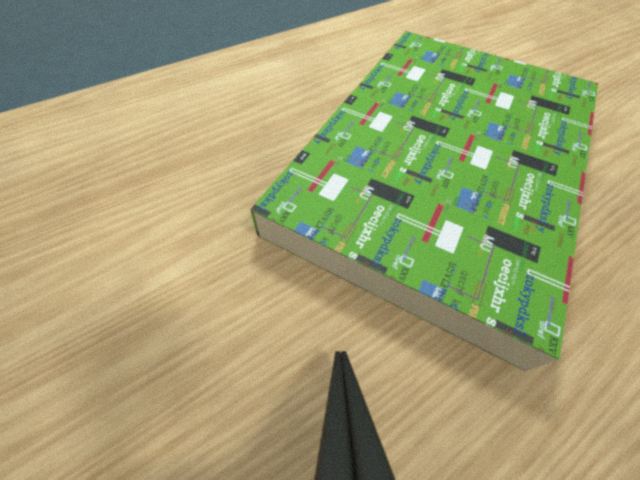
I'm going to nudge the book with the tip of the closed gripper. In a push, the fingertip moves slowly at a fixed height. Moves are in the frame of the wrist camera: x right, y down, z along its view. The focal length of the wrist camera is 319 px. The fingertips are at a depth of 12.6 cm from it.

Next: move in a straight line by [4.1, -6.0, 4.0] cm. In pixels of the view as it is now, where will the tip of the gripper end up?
[414, 219]

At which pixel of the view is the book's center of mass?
[447, 150]

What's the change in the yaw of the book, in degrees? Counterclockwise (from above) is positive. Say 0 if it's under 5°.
0
